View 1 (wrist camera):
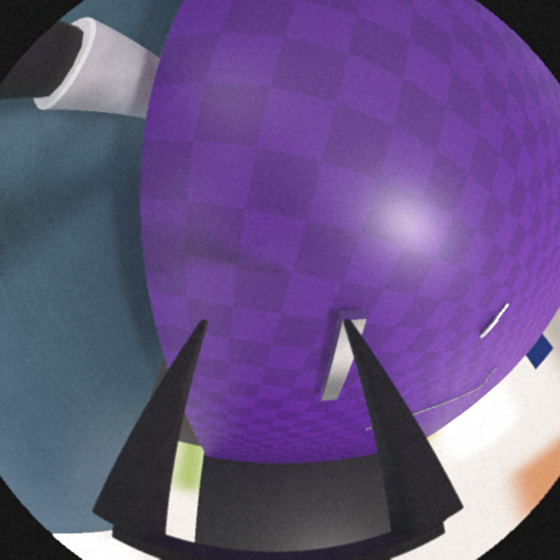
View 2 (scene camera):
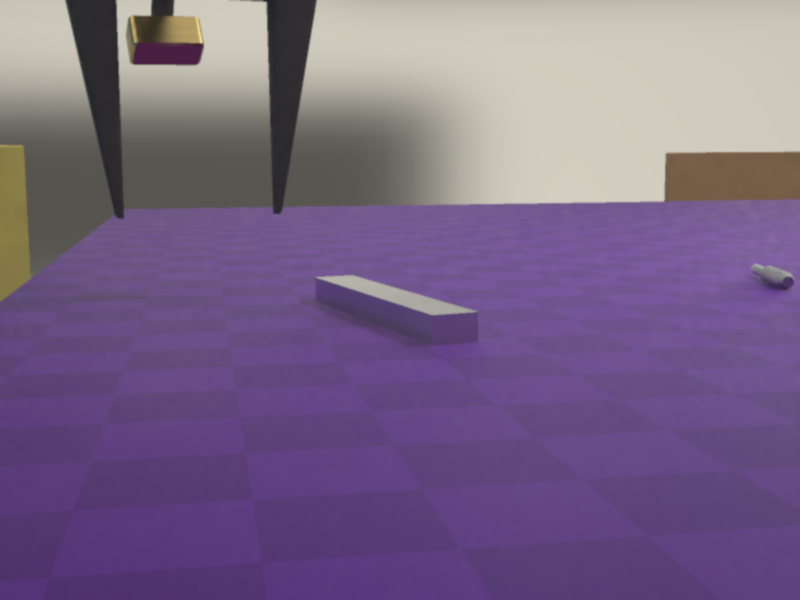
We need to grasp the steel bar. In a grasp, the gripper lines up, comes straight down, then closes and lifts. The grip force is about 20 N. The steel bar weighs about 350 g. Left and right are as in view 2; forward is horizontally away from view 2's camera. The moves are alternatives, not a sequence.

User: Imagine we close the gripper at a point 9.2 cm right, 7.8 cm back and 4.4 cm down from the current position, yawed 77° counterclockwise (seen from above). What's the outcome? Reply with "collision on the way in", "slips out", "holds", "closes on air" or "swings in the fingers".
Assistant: collision on the way in

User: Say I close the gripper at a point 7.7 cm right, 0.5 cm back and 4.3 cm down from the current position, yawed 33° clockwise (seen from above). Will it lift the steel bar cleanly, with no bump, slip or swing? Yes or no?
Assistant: No
